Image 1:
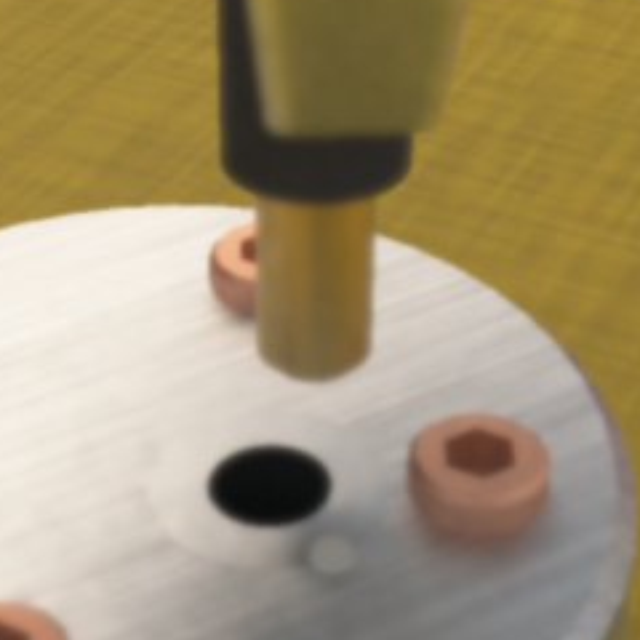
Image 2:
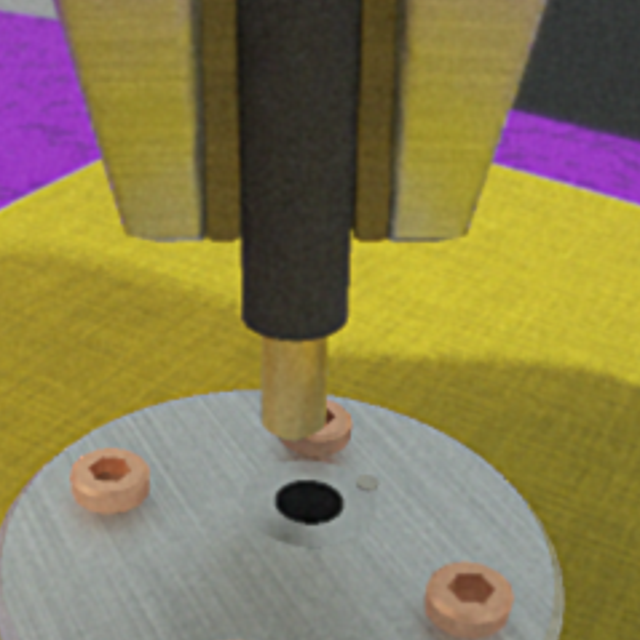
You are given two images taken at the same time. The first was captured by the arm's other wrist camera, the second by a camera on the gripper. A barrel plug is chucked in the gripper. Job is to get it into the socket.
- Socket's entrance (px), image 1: [269, 485]
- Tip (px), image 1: [313, 359]
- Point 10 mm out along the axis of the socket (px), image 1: [264, 320]
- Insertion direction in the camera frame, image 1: [0.02, 0.83, 0.56]
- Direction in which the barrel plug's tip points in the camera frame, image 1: [0.00, 0.85, 0.52]
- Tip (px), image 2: [293, 427]
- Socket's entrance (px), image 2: [309, 502]
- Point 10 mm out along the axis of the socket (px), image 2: [317, 408]
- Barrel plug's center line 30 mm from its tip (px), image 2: [297, 86]
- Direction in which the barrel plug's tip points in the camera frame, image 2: [0.00, 0.85, 0.52]
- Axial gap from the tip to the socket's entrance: 6.3 mm
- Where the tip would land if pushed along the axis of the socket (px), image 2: [289, 484]
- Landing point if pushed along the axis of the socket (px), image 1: [315, 460]
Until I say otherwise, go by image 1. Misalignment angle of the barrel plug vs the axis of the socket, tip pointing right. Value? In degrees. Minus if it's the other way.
-1
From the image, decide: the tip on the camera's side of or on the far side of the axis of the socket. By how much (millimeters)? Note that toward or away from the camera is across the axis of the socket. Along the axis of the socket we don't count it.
Far side, 1.8 mm
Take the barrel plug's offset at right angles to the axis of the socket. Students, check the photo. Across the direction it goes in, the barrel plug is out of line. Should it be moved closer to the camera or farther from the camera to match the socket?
Closer
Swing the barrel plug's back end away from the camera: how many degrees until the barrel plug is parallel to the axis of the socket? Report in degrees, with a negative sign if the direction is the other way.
-3
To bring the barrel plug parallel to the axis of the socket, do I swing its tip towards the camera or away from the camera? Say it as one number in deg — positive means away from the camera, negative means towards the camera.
+3
